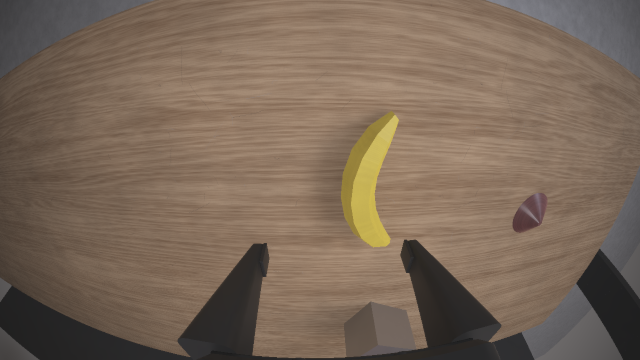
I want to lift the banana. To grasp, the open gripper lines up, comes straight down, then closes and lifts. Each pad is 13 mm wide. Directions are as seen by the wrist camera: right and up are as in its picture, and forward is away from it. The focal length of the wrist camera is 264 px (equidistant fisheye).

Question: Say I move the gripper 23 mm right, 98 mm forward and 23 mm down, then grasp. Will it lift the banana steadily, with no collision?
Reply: No.
